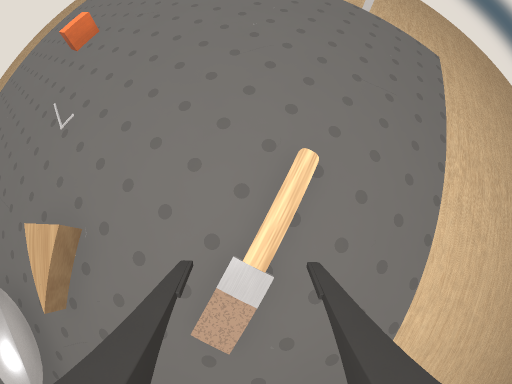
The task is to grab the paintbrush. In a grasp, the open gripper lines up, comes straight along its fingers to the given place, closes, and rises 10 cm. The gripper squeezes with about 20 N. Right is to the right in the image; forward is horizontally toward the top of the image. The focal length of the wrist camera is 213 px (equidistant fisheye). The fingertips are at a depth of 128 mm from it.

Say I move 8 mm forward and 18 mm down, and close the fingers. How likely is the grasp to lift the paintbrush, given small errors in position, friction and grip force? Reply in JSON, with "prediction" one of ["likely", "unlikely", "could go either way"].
{"prediction": "could go either way"}

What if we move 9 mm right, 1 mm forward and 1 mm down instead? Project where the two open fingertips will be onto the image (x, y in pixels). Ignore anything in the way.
(206, 262) and (319, 262)

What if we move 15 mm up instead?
(186, 264) and (313, 266)

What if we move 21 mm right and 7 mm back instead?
(224, 275) and (335, 272)

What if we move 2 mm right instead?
(196, 263) and (309, 264)
